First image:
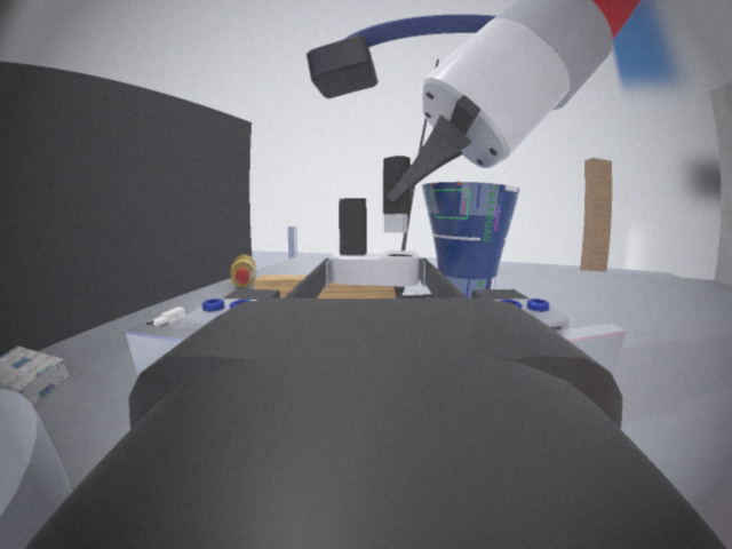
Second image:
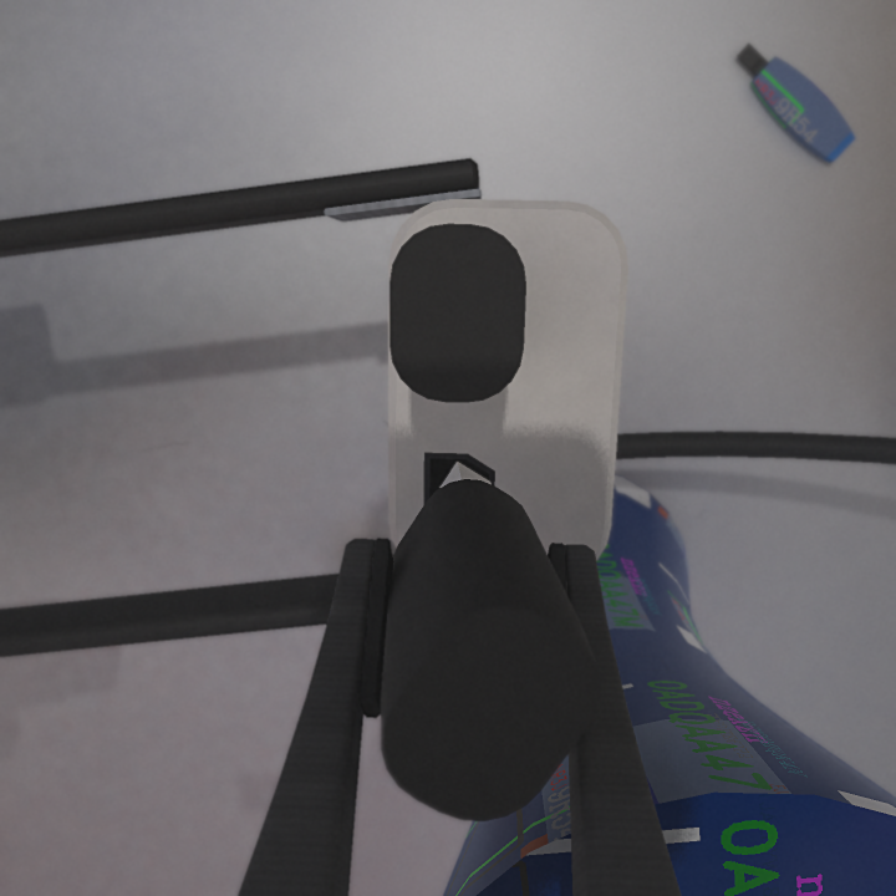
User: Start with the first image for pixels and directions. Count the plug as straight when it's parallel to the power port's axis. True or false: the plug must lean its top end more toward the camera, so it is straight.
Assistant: True

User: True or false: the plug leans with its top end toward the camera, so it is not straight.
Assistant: False

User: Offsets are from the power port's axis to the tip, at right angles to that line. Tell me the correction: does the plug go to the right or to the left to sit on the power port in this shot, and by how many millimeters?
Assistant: To the right, 2.0 millimeters

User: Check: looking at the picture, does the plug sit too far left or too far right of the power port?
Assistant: Too far left
